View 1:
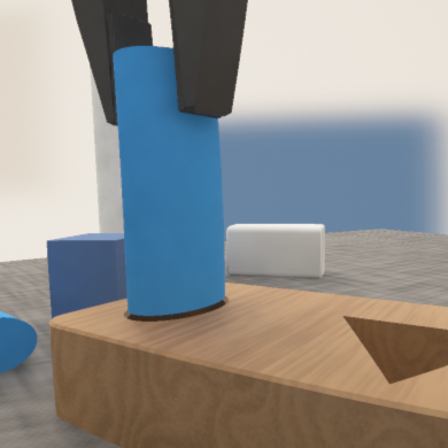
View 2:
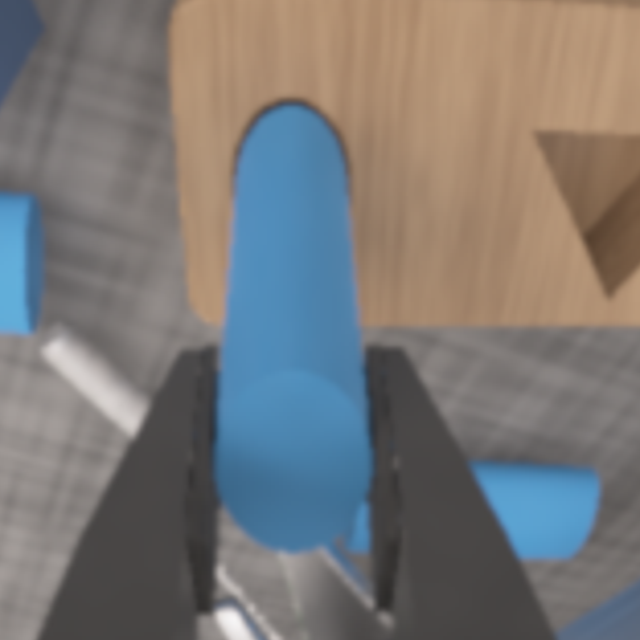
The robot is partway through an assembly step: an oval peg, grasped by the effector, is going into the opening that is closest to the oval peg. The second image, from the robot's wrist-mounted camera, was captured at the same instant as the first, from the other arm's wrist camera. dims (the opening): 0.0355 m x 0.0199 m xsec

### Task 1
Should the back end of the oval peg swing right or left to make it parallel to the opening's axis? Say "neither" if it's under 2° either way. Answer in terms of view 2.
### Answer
neither
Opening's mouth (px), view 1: x=179, y=306
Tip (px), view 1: x=179, y=301
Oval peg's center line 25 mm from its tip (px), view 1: x=176, y=209
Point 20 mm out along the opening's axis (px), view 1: x=177, y=232
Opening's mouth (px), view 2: x=290, y=189
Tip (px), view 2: x=291, y=193
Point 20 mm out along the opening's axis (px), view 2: x=291, y=253
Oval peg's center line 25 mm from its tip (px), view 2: x=291, y=276
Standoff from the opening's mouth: 1.2 mm
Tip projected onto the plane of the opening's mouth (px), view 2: x=291, y=189
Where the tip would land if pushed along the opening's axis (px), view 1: x=179, y=306
